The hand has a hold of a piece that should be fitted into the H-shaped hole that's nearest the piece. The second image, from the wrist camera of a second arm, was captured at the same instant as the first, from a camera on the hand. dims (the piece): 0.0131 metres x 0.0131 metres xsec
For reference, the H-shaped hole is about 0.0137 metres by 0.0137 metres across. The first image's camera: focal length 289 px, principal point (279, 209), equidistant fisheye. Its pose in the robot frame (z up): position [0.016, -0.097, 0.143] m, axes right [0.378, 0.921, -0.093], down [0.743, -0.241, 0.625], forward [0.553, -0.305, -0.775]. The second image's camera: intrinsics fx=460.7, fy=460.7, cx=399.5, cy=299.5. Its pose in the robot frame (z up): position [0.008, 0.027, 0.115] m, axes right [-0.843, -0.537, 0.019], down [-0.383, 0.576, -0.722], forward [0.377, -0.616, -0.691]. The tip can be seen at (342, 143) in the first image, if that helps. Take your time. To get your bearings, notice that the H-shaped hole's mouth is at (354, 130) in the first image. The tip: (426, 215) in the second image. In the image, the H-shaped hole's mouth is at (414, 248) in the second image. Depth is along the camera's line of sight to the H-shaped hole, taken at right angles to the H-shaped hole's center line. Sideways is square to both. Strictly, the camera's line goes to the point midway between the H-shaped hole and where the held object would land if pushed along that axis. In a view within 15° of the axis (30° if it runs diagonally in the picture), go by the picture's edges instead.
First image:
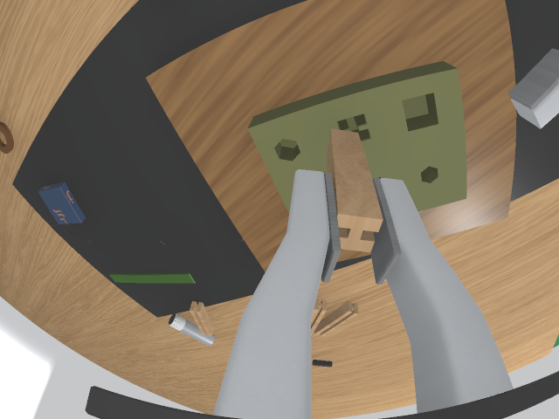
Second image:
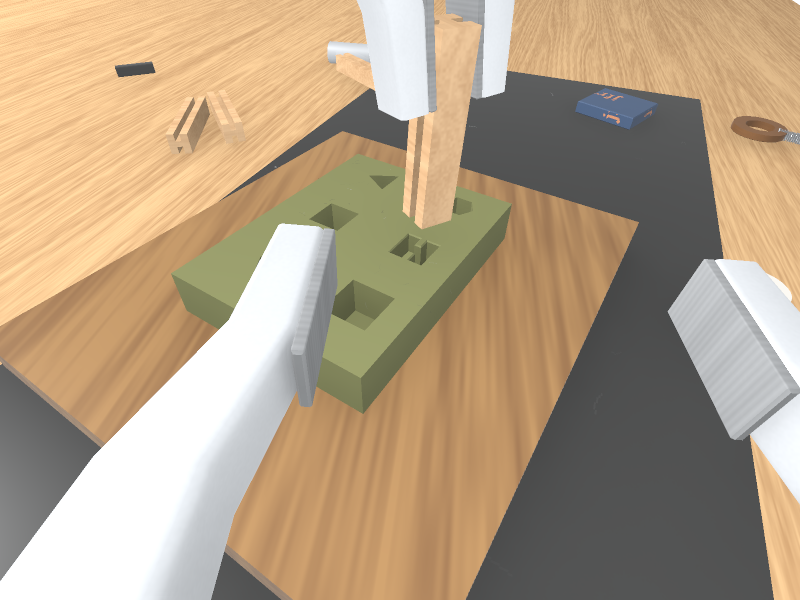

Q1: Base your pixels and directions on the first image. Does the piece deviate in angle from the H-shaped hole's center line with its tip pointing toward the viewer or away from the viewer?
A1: Away
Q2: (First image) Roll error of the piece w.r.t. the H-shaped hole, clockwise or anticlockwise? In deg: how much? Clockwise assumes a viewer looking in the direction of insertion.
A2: Clockwise, 26°
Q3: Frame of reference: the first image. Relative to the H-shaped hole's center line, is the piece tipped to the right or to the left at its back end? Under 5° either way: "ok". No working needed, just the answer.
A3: ok
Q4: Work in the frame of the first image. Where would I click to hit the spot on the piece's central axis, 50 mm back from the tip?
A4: (351, 205)
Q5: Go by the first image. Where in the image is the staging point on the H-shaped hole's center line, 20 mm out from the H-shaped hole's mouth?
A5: (359, 147)
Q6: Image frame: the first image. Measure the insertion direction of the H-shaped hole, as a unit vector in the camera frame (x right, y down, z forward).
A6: [0.09, -0.62, 0.78]
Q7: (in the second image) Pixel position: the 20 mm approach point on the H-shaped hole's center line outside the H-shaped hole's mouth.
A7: (417, 202)
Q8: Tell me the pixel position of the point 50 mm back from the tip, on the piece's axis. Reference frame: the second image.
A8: (442, 74)
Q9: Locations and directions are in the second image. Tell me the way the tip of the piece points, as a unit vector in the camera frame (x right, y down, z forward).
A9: [-0.06, 0.72, 0.70]
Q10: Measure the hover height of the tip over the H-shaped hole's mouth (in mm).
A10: 10.7 mm
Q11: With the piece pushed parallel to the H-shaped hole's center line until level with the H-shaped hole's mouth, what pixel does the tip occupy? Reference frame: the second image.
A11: (425, 239)
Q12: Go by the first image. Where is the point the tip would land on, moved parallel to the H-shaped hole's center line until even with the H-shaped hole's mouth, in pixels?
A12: (340, 133)
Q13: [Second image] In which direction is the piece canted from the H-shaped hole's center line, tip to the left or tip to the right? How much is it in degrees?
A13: Left, 2°
